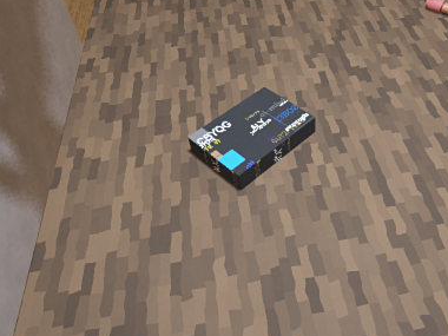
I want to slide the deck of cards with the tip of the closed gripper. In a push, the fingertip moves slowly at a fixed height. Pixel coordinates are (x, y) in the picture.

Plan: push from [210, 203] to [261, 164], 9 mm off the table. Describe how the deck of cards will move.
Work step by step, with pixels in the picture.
In the picture, it goes mostly right.
The center of mass is at [253, 134].
The push's line passes below the center of mass.
Pushing right, below the center of mass, turns it counterclockwise.
Answer: It slides, and turns counterclockwise by about 20° (seen from above).
